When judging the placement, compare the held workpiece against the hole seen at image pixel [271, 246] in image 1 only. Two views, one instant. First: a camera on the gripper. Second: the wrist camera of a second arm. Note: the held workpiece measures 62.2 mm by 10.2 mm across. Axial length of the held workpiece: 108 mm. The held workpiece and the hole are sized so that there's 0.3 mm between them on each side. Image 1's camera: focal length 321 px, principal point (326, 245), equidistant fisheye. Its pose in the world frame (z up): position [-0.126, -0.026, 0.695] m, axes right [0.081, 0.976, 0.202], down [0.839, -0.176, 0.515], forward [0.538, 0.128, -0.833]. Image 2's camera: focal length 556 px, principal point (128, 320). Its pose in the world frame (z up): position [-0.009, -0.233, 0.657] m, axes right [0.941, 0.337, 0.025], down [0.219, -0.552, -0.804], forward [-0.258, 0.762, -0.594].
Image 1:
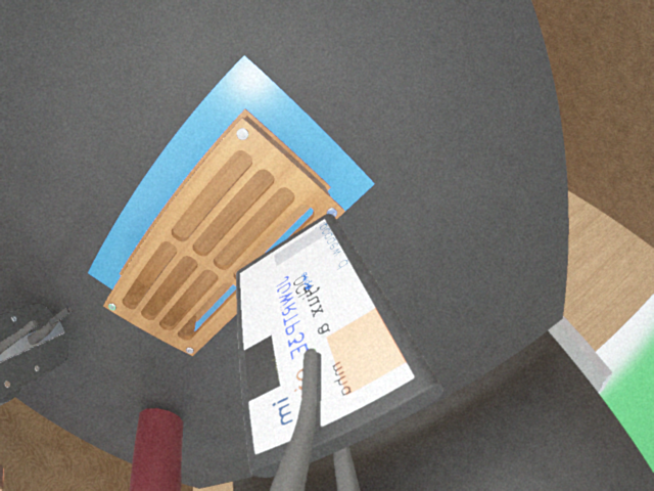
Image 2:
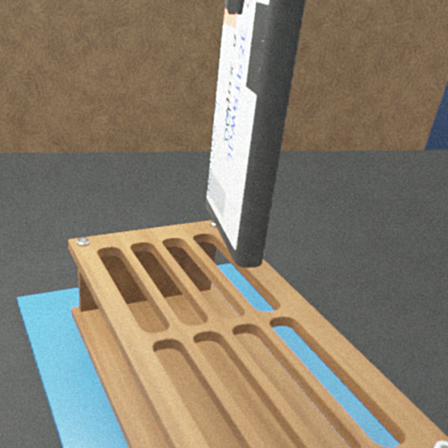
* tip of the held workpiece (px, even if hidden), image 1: (285, 249)
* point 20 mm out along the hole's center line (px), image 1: (273, 266)
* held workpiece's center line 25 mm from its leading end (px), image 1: (292, 276)
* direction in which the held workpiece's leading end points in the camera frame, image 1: [-0.24, -0.48, 0.84]
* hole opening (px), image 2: (232, 268)
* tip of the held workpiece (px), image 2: (230, 232)
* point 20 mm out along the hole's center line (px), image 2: (239, 224)
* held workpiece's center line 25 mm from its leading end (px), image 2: (238, 172)
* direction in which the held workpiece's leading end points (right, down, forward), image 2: [-0.01, 0.83, 0.55]
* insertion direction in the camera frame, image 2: [-0.02, 0.80, 0.59]
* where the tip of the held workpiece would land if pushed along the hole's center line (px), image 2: (227, 258)
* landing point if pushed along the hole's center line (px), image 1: (283, 237)

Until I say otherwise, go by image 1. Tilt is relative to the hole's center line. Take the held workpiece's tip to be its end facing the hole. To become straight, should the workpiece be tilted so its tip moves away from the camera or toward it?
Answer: It should be tilted so its tip moves toward the camera.

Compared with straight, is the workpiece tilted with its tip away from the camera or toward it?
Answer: It's tilted with its tip away from the camera.

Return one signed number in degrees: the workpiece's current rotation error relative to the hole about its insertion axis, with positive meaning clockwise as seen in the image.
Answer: 14

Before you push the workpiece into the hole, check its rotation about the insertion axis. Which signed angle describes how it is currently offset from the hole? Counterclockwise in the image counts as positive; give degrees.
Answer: -14°

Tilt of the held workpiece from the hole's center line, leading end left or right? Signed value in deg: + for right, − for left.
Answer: -3

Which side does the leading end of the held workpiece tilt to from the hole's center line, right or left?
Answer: left

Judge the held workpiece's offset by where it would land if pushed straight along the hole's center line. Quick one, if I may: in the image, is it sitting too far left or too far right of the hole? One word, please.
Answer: right

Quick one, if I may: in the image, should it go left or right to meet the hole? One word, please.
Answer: left

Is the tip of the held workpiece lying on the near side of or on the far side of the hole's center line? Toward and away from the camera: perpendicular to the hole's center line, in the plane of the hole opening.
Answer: near side

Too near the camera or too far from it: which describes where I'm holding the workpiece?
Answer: Too near the camera.

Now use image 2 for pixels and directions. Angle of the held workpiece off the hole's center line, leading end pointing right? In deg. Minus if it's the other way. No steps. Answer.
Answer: +1
